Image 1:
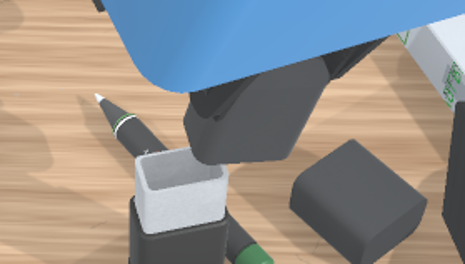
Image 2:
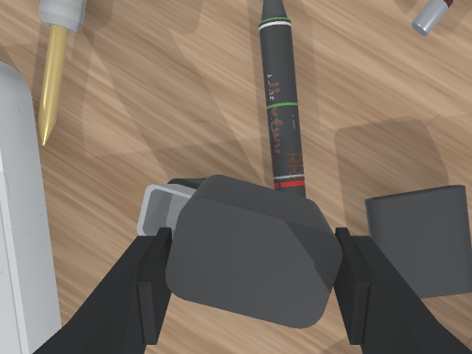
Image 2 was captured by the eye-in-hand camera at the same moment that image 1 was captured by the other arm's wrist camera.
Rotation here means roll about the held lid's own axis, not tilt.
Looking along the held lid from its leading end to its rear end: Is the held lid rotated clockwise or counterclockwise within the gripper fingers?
Counterclockwise
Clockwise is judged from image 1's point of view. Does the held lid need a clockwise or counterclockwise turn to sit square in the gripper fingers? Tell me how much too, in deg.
Counterclockwise, 15°
